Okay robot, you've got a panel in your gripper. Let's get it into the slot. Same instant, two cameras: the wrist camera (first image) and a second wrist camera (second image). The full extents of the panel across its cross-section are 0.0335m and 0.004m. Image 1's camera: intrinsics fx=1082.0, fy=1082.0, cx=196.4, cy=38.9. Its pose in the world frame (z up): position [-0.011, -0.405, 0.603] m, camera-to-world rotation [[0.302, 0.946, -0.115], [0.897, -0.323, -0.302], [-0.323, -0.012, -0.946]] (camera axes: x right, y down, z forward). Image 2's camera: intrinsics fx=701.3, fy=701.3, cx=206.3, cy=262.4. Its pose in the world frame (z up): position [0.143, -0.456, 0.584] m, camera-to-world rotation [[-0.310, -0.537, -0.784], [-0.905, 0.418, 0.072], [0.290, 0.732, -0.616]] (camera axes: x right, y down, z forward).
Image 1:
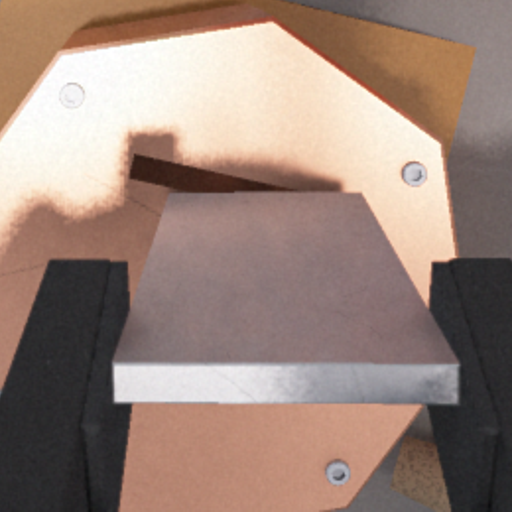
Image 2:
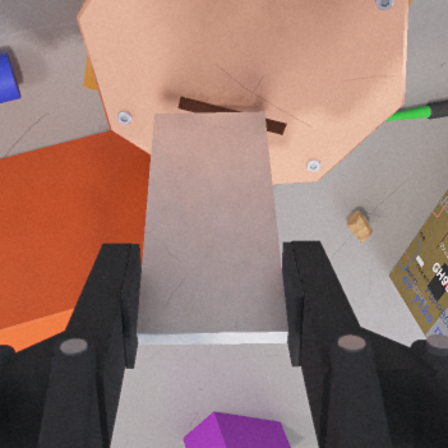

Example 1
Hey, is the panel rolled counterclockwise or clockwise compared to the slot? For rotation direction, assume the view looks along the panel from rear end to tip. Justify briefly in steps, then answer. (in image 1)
Across its tip, its midline runs from (169, 203) to (361, 203)
Matched to the slot, that would run from (172, 180) to (358, 226)
So it's rolled about 14° counterclockwise
So: counterclockwise
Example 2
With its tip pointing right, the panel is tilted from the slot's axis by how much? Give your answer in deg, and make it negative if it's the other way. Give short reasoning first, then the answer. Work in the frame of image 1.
Tip at (265, 203)
50 mm back along its center line: (273, 283)
If it were straight, that would be at (310, 293)
The difference has a component of 36.8 px left
At about 7.72 px/mm, that's 36.8 / 7.72 = 4.8 mm
Its rear end leans asin(4.8 / 50) = 6° that way, so its tip points right
So: 6
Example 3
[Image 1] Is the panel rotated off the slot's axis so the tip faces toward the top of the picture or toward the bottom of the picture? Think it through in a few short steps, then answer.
Tip at (265, 203)
50 mm back along its center line: (273, 283)
If it were straight, that would be at (310, 293)
The difference has a component of 10.7 px toward the top of the picture
At about 7.59 px/mm, that's 10.7 / 7.59 = 1.4 mm
Its rear end leans asin(1.4 / 50) = 2° that way, so its tip points toward the bottom of the picture
So: down
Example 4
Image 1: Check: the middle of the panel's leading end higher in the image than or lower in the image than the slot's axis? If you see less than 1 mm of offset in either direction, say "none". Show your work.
Tip at (265, 203), slot at (224, 187)
Gap along the axis ≈ 4.6 mm
Pushed straight in, it lands at (262, 197)
Its miss has a component of 10.7 px toward the bottom of the picture
Scale that way ≈ 5.51 px/mm
Offset = 10.7 / 5.51 = 1.9 mm
So: lower
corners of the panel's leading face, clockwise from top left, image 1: (169, 192), (361, 191), (361, 214), (169, 214)
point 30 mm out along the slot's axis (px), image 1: (240, 230)
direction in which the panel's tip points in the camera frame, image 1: [0.04, -0.05, 1.00]
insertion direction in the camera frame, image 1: [-0.05, -0.08, 1.00]
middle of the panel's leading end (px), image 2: (209, 117)
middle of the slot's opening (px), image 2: (232, 116)
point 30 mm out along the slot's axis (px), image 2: (225, 174)
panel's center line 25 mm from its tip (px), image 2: (210, 169)
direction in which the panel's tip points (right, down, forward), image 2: [-0.01, -0.72, 0.69]
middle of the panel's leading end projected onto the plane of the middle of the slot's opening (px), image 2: (210, 109)
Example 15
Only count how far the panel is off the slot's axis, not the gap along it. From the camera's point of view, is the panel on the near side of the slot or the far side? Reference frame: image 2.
The near side.
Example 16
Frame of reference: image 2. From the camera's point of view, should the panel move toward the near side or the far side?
Toward the far side.
